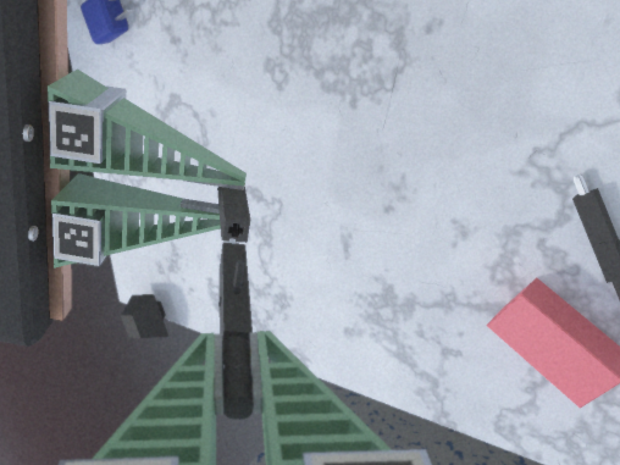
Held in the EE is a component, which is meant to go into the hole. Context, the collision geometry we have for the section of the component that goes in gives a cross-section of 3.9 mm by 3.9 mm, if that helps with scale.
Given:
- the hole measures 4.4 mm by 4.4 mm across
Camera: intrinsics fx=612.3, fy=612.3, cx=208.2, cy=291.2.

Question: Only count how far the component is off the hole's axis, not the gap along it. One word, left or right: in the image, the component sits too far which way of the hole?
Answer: left
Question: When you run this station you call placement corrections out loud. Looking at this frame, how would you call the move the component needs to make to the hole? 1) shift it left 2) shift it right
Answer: 2
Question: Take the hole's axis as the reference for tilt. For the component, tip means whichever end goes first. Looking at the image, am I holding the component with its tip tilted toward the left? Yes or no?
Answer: No
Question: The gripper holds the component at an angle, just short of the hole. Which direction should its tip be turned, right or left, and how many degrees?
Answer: Left, 1.9 degrees
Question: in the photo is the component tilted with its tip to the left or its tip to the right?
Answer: right
